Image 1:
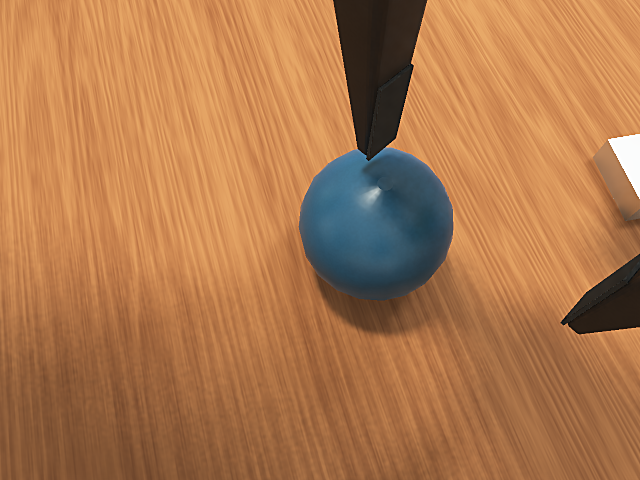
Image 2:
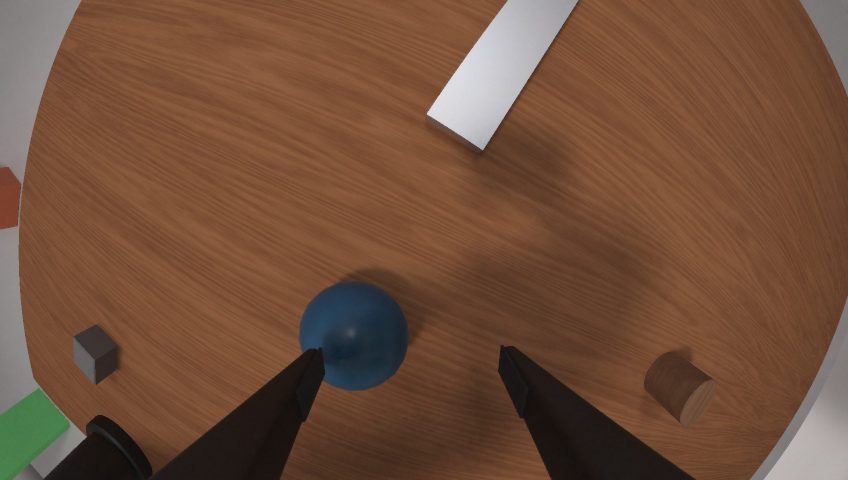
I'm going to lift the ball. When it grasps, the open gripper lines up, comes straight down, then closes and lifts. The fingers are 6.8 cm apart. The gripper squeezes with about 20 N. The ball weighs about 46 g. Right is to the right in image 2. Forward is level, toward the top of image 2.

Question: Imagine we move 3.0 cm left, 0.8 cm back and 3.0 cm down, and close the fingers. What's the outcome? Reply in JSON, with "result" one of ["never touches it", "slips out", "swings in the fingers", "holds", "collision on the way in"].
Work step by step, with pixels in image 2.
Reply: Open fingertips: [283, 341] and [420, 344]
Their height above the table: 2.8 cm
Way in: clear.
The fingers overlap it by 2.4 cm from their tips.
Width at the pads: 5.2 cm
Once gripped, the pads press on it about 10° from head-on.
Weight: about 46 g
Center of mass: [353, 335], 0.4 cm horizontally from the middle of where it's gripped
The pads can hold that.
Answer: {"result": "holds"}
